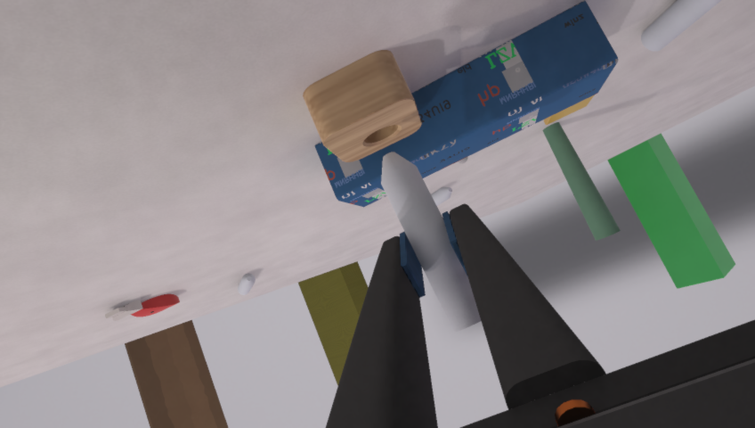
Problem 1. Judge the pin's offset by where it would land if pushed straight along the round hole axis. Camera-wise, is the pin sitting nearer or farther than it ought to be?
nearer

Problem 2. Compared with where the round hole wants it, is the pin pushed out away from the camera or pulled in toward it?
Pulled in

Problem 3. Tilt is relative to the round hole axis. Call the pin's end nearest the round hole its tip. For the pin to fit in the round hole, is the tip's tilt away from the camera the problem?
Yes

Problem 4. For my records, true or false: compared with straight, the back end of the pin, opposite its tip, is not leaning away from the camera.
True

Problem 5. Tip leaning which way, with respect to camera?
Away from the camera.

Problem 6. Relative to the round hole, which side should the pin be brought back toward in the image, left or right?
Right

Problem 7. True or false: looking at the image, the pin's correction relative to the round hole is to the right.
True

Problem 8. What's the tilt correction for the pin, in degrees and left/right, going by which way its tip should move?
2° right
